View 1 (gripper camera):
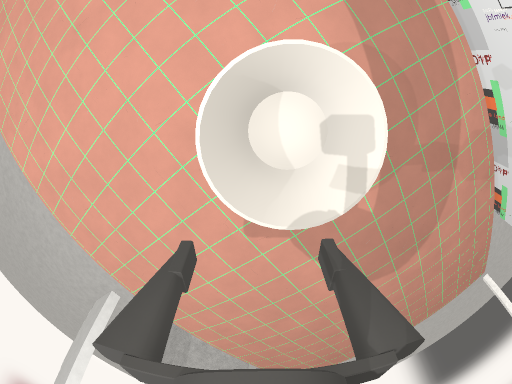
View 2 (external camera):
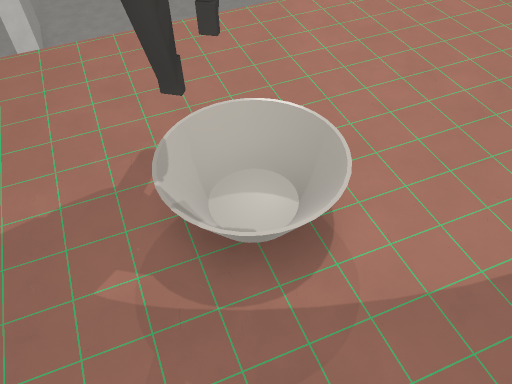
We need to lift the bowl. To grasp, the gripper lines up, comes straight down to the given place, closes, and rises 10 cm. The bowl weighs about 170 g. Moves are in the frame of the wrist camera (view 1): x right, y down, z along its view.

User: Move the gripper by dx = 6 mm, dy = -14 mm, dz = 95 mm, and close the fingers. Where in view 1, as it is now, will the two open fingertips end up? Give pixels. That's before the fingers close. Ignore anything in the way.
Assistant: [224, 214] and [299, 213]

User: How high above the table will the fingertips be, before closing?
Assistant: 28 mm

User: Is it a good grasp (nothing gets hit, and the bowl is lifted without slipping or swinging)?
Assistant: No

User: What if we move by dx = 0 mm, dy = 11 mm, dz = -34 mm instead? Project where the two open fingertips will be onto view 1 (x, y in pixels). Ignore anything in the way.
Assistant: [179, 288] and [335, 286]

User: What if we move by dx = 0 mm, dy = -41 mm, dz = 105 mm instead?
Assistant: [220, 188] and [293, 187]

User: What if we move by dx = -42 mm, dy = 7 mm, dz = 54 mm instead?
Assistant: [167, 240] and [254, 241]

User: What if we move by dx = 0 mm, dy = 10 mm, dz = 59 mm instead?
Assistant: [213, 244] and [300, 243]

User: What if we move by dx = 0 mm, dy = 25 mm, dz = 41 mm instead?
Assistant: [209, 267] and [304, 265]

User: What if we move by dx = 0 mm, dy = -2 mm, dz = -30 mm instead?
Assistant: [179, 263] and [335, 260]

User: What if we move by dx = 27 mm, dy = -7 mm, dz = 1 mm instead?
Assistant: [236, 240] and [356, 236]

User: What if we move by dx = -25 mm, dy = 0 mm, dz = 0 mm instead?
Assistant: [159, 248] and [279, 250]
